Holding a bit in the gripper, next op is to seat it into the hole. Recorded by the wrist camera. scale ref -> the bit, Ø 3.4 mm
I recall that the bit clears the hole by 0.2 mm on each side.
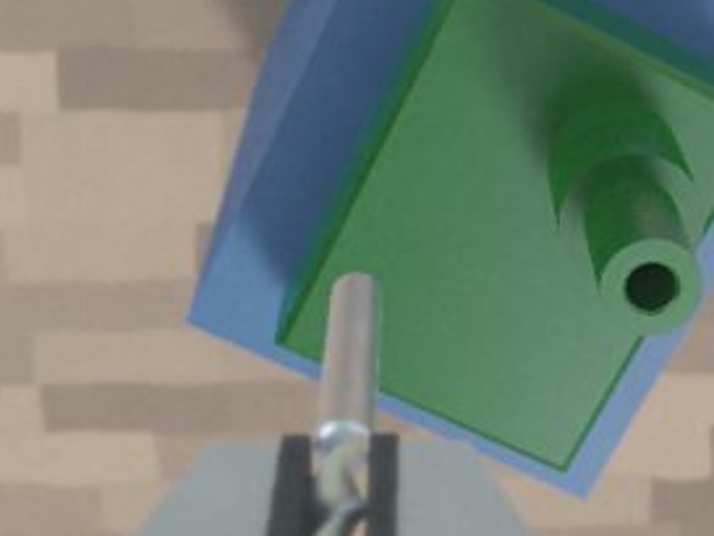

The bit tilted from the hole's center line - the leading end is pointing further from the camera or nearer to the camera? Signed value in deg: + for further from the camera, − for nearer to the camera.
0

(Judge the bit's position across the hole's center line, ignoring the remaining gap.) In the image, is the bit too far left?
Yes

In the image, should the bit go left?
No

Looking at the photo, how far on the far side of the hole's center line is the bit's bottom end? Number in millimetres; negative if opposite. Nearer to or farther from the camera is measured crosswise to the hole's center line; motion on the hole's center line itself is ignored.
-6.9

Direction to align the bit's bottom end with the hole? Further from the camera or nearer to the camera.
Further

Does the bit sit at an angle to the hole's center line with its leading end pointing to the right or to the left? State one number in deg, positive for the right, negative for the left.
0

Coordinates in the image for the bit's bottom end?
(357, 294)

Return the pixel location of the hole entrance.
(651, 288)

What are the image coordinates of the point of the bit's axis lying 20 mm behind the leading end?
(346, 421)

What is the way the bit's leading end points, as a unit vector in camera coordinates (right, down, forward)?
[0.02, -0.44, 0.90]

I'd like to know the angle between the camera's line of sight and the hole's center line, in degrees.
22

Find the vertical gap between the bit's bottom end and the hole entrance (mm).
11.7

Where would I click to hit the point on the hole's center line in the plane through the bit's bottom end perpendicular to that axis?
(670, 350)

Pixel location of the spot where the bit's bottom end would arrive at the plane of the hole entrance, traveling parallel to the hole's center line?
(361, 235)
